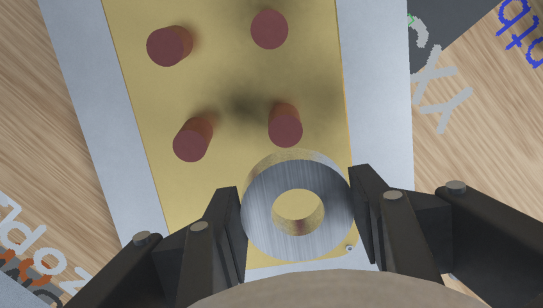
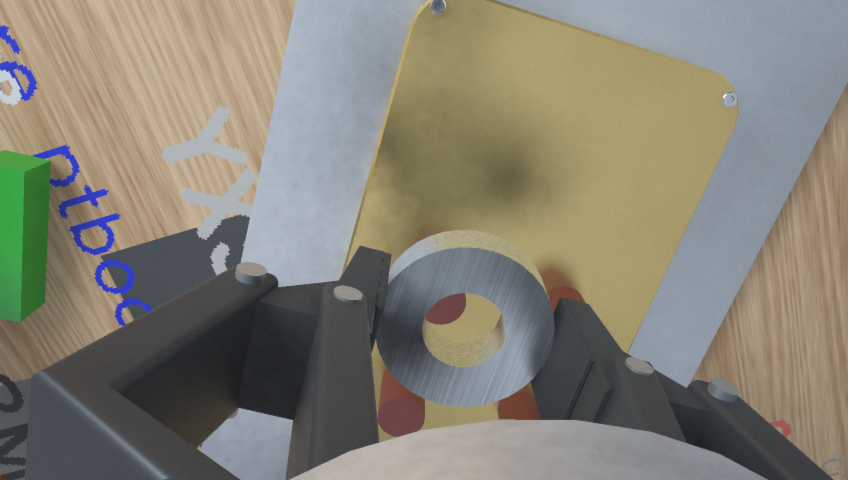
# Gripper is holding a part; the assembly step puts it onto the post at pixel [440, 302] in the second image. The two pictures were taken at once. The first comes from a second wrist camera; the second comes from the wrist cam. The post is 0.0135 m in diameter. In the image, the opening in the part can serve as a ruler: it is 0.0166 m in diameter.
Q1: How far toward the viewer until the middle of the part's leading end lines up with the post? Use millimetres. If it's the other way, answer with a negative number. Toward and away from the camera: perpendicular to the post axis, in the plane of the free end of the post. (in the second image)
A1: -13.0

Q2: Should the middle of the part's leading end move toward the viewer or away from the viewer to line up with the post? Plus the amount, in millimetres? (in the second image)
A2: Away, 13.0 mm
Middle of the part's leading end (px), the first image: (295, 198)
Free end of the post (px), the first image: (285, 131)
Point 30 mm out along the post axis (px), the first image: (288, 160)
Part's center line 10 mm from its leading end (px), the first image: (297, 212)
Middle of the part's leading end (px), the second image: (462, 307)
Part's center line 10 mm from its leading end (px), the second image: (464, 330)
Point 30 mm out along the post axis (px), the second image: (444, 363)
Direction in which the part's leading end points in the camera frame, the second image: [0.03, -0.35, 0.94]
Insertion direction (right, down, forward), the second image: [0.00, -0.36, 0.93]
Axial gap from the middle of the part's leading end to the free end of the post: 29.6 mm
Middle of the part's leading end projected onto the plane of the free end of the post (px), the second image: (456, 255)
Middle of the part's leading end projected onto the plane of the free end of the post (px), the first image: (291, 164)

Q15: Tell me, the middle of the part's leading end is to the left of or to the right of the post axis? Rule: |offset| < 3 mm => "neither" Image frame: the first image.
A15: neither

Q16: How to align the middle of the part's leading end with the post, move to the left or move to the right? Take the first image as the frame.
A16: Left
